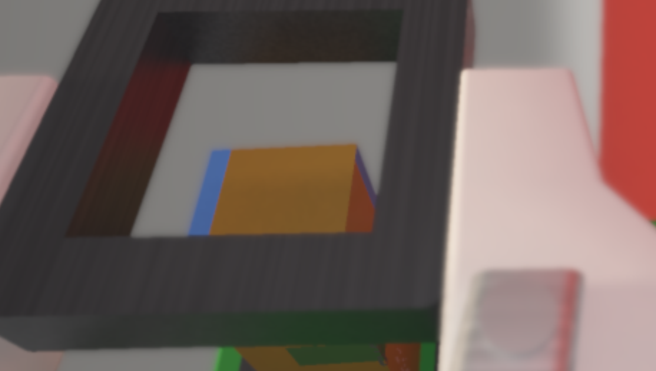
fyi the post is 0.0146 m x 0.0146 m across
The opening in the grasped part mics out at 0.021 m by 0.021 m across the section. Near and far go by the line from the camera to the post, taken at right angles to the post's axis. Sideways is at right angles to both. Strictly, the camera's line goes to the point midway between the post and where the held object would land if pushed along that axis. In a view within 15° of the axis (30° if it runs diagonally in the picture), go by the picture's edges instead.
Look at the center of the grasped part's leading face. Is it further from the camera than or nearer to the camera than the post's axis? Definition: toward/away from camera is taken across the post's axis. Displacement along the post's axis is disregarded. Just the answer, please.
nearer
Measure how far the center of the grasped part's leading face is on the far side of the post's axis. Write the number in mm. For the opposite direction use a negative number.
-2.5
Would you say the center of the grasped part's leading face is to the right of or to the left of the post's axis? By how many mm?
2.9 mm right
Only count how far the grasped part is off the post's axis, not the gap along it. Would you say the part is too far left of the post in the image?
No
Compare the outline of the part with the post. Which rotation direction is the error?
Clockwise
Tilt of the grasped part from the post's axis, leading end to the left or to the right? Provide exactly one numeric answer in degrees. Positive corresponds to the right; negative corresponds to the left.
1
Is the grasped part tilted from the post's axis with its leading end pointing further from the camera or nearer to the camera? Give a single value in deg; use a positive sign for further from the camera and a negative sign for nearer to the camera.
1
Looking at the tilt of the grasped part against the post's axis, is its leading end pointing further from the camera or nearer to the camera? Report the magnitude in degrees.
1 deg further
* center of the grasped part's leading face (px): (281, 159)
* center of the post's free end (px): (271, 209)
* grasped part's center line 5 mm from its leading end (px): (263, 127)
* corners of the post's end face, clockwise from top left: (211, 149), (357, 143), (338, 277), (172, 286)
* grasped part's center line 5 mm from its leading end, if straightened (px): (263, 125)
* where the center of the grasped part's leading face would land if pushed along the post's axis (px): (310, 212)
